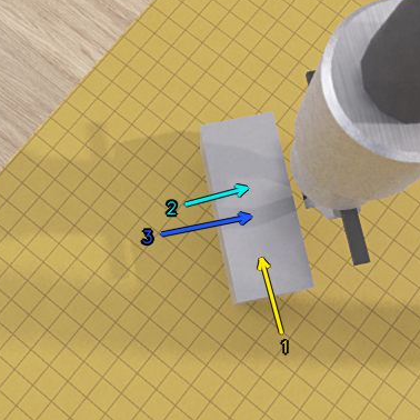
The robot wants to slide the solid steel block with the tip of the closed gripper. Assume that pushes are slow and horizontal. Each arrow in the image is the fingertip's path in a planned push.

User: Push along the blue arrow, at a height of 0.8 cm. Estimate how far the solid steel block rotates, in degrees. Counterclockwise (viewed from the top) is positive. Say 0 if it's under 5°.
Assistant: 0
